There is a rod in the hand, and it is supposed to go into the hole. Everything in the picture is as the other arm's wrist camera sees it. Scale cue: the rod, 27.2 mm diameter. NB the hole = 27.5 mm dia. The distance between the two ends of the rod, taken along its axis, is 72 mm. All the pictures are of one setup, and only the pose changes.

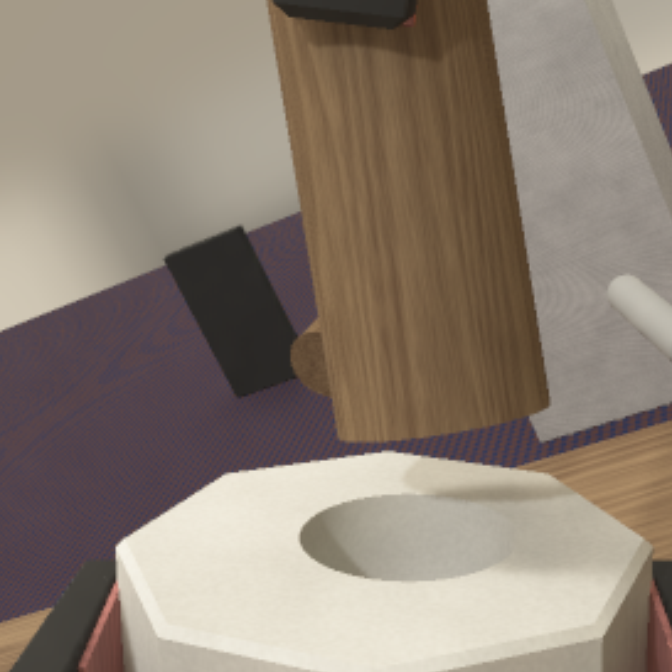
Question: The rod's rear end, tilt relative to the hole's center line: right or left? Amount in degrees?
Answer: 9° left
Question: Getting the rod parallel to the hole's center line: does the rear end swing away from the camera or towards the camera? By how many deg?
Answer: 11° towards
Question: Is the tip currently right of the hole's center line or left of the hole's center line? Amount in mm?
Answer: 4.4 mm right
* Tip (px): [444, 419]
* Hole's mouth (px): [408, 534]

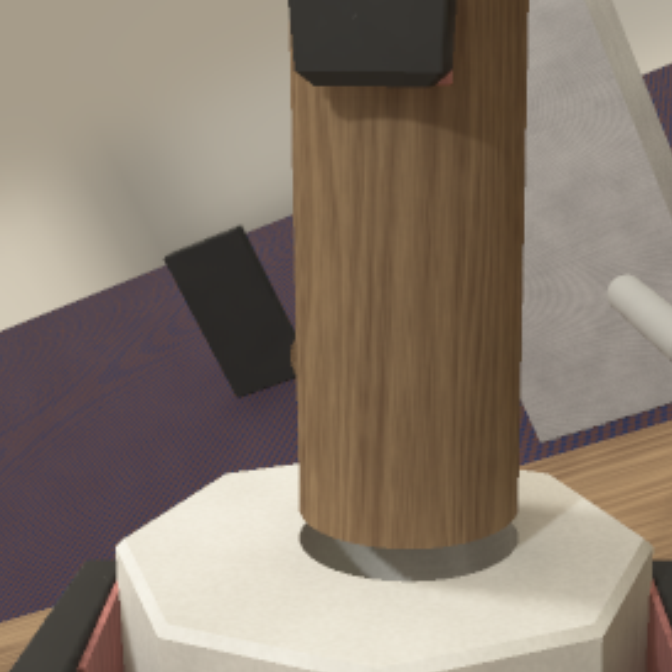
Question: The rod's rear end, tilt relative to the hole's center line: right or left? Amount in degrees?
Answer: 0°
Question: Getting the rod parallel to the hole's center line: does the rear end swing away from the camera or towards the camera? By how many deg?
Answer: 0°
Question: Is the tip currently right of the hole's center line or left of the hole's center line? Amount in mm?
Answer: 0.0 mm
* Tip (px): [408, 504]
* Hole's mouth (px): [408, 534]

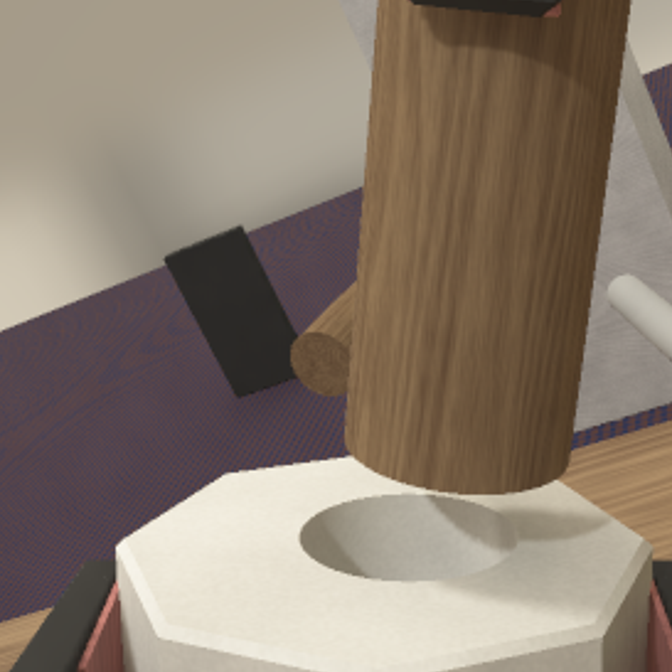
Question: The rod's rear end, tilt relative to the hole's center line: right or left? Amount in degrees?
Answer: 5° right
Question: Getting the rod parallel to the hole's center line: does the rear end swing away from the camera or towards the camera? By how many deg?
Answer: 4° away
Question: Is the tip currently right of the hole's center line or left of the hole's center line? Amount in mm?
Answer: 5.9 mm right
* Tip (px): [456, 445]
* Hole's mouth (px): [408, 534]

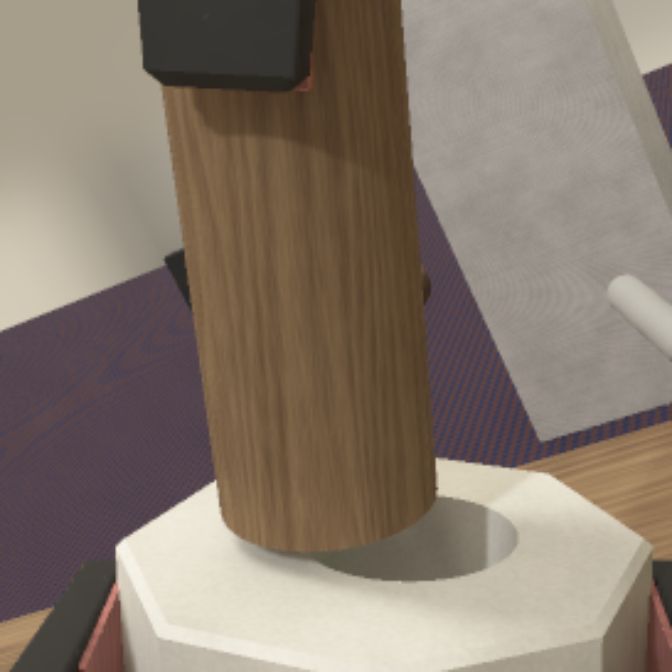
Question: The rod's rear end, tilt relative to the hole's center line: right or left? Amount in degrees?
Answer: 4° left
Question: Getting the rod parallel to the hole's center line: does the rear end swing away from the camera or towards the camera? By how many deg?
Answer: 6° away
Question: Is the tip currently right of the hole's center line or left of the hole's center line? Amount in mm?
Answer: 9.9 mm left
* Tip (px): [329, 496]
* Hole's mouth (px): [408, 534]

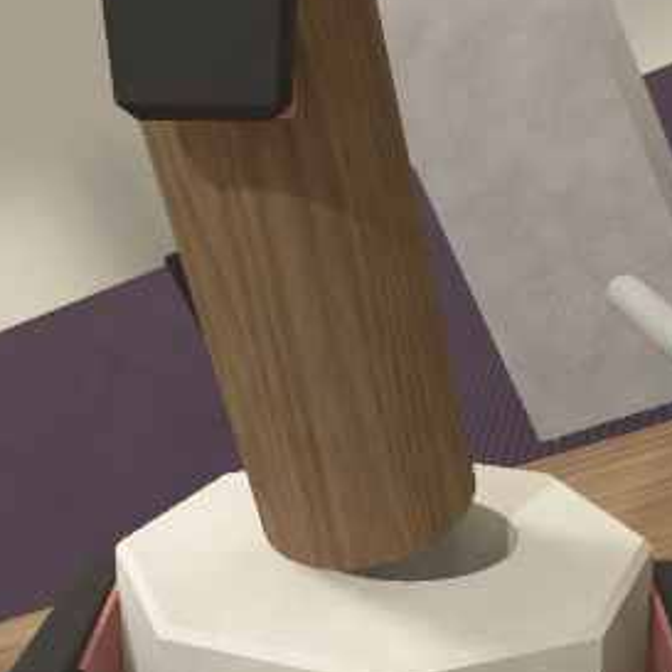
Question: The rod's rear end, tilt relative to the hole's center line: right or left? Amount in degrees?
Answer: 11° left
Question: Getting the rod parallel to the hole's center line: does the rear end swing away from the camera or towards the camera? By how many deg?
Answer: 14° away
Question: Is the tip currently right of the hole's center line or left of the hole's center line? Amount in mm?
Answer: 5.0 mm left
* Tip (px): [368, 499]
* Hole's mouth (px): [408, 534]

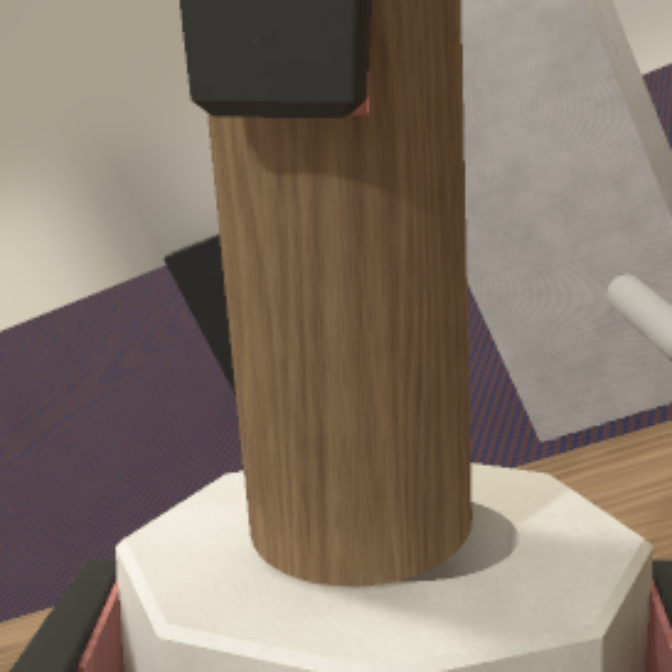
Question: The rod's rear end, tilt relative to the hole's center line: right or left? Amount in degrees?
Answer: 2° left
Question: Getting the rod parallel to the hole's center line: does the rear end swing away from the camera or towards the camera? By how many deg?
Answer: 10° away
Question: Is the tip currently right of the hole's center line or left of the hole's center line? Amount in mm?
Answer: 5.9 mm left
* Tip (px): [361, 521]
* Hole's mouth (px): [408, 534]

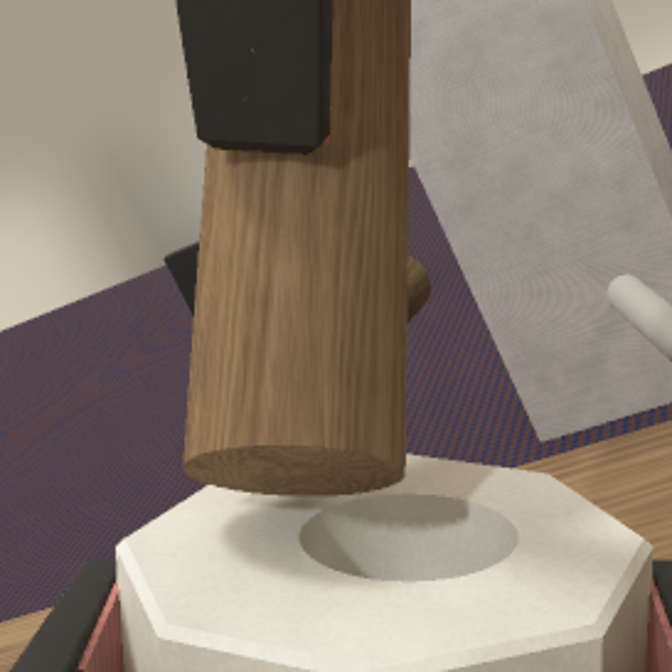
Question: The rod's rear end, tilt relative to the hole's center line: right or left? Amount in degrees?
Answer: 2° right
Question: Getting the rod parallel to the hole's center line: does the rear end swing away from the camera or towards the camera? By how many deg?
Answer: 34° towards
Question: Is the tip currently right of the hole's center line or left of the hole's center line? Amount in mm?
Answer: 14.0 mm left
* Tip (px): [294, 472]
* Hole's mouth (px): [408, 534]
